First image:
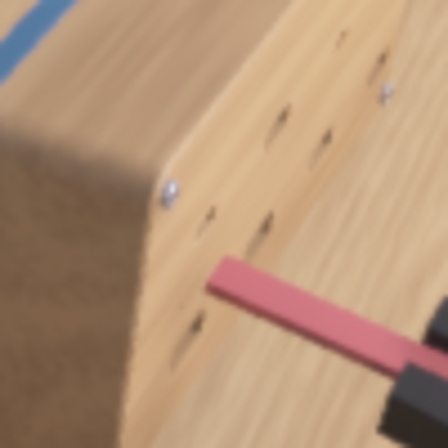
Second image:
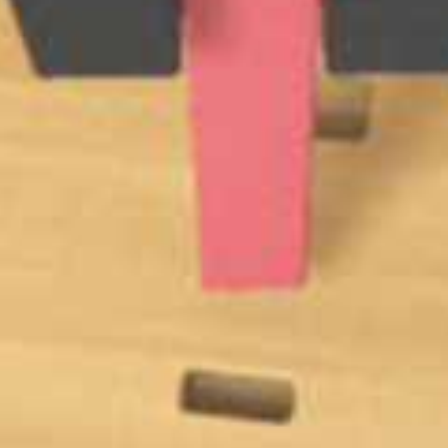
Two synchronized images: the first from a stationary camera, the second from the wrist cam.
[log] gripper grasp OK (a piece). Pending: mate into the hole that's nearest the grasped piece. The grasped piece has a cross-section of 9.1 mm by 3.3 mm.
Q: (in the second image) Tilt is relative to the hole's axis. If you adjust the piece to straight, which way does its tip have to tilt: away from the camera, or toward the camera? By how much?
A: Away from the camera, 4.9 degrees
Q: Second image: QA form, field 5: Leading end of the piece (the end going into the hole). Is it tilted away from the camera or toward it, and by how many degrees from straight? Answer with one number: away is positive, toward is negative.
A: -4.9°
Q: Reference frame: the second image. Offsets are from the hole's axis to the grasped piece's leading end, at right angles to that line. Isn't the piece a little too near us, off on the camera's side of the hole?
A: No
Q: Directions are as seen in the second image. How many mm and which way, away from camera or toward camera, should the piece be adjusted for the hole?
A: 10 mm toward the camera.
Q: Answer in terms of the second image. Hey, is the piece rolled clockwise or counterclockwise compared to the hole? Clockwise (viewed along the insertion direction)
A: Counterclockwise
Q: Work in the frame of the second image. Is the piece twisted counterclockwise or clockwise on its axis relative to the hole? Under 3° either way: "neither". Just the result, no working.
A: Counterclockwise
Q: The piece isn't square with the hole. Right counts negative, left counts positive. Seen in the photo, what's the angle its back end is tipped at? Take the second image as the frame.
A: -2.8°
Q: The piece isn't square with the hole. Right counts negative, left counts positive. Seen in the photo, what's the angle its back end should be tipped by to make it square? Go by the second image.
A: 2.8°
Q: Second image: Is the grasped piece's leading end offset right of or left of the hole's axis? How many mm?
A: 3 mm right
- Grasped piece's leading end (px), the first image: [214, 273]
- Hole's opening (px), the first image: [205, 225]
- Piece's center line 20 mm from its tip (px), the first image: [310, 317]
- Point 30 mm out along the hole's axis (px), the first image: [354, 277]
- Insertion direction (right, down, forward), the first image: [-0.90, -0.30, 0.31]
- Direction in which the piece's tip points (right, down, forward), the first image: [-0.88, -0.39, 0.28]
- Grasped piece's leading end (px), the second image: [252, 273]
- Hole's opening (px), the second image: [238, 394]
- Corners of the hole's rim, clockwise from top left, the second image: [185, 365], [298, 378], [292, 423], [178, 410]
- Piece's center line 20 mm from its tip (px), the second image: [252, 155]
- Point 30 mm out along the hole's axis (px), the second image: [218, 263]
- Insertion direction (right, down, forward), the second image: [0.04, 0.40, 0.91]
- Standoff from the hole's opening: 3 mm
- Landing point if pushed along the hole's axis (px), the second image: [254, 287]
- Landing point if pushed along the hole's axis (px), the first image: [198, 267]
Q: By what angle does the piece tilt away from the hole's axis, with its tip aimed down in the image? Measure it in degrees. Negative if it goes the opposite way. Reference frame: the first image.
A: -5.2
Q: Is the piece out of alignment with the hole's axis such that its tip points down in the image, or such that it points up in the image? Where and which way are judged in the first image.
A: Up
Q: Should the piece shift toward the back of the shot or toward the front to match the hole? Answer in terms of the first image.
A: Toward the front
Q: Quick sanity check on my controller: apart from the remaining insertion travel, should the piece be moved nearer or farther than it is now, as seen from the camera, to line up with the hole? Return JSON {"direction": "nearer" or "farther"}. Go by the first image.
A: {"direction": "nearer"}
